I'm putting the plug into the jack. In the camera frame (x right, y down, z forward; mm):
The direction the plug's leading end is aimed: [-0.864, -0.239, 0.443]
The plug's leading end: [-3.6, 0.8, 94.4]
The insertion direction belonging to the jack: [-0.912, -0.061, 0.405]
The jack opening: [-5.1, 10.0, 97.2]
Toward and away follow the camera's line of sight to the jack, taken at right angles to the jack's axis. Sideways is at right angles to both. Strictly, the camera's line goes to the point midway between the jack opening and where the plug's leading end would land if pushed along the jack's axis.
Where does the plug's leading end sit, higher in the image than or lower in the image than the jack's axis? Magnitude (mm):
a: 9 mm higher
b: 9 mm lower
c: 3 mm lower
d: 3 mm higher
a
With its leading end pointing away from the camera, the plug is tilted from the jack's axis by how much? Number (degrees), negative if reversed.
2.1
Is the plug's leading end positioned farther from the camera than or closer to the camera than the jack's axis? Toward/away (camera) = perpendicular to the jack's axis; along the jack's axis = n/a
Closer
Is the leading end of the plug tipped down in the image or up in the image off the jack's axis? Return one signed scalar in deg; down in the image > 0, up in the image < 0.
-10.6
